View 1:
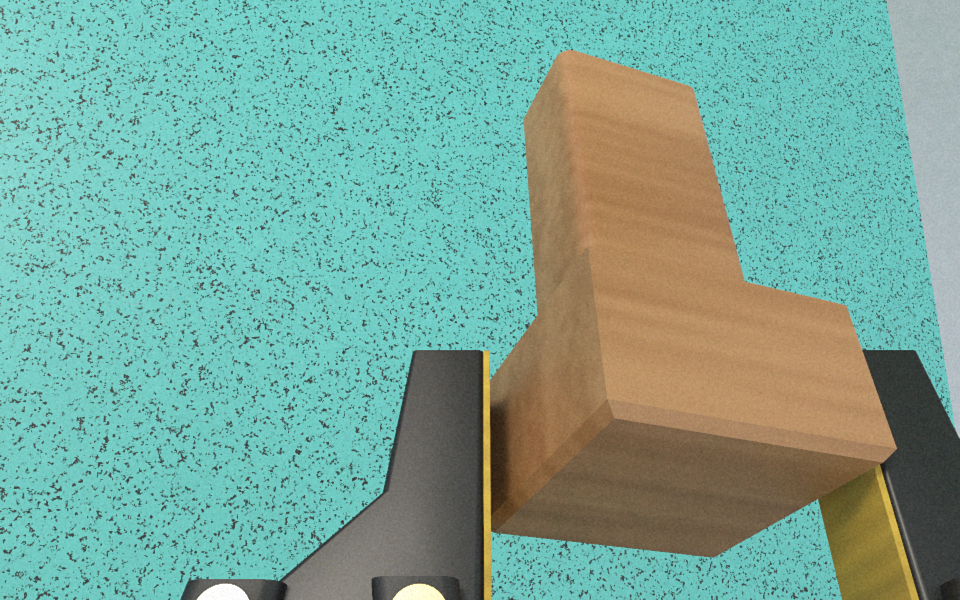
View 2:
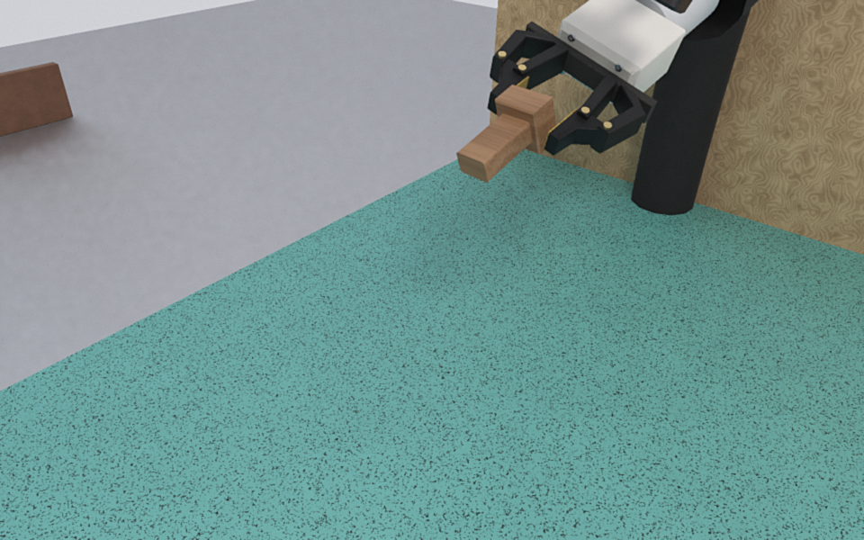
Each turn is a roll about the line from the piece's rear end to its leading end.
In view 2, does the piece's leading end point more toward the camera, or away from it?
toward
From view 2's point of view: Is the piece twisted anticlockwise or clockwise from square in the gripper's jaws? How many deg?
20 degrees anticlockwise
